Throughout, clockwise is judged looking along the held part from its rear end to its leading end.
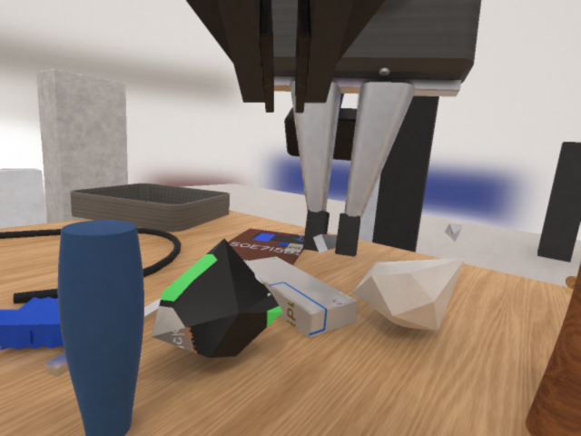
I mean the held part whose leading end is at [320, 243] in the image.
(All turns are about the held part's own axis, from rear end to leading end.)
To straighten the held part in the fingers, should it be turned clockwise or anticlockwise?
Anticlockwise

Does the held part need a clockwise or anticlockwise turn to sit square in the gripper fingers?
Anticlockwise
